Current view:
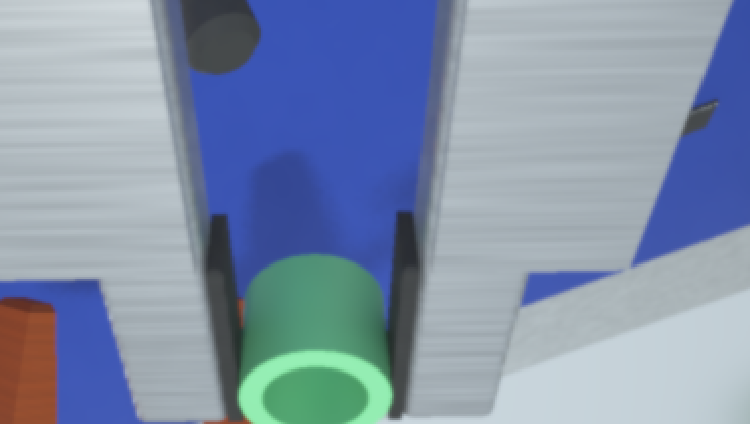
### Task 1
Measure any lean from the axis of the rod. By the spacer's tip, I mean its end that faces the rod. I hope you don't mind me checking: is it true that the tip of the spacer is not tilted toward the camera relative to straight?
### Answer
Yes
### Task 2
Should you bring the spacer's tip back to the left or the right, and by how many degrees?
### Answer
The left, 17°
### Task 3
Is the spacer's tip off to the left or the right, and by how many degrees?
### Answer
The right, 17°
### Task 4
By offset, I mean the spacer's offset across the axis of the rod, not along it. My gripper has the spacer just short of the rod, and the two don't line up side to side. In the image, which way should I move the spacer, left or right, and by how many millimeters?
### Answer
Right, 4.6 mm
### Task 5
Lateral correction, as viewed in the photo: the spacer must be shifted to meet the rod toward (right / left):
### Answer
Right
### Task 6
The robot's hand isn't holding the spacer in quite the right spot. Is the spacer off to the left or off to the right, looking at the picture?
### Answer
It's off to the left.
